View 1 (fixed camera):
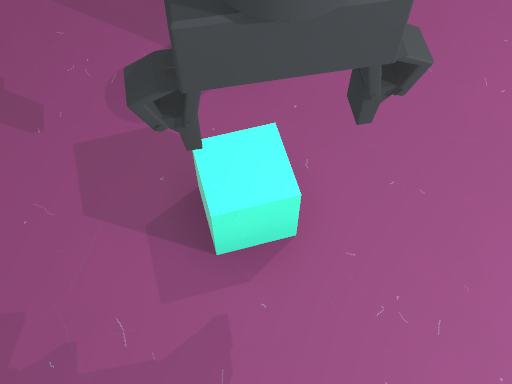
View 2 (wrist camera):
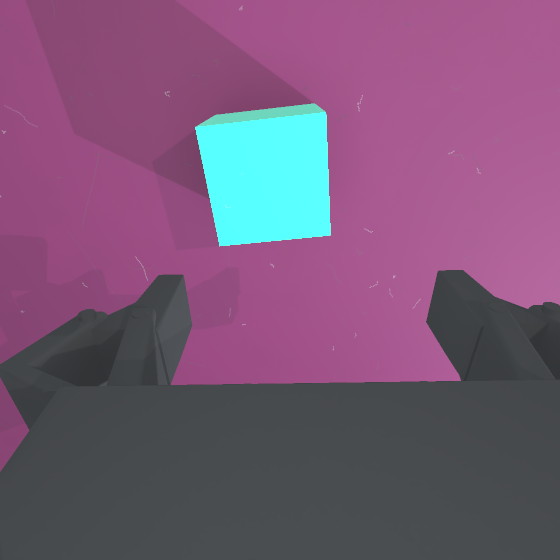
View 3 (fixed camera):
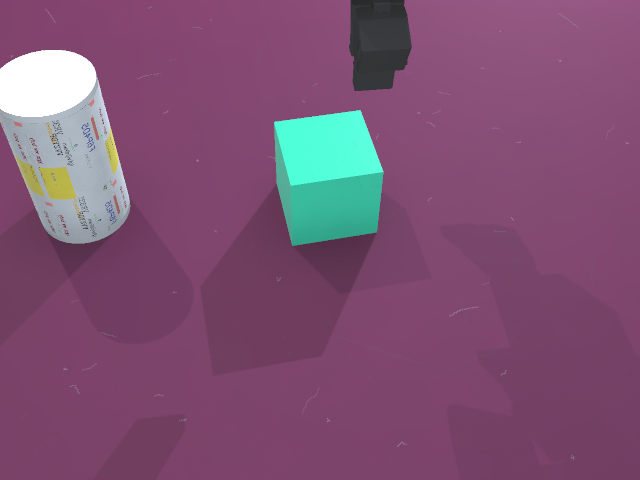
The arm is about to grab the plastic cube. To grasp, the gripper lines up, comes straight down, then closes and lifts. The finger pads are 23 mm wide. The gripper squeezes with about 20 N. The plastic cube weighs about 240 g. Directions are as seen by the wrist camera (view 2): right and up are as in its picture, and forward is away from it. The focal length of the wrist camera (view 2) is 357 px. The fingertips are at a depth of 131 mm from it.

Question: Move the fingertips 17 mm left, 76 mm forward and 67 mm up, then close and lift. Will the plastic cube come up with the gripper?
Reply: Yes
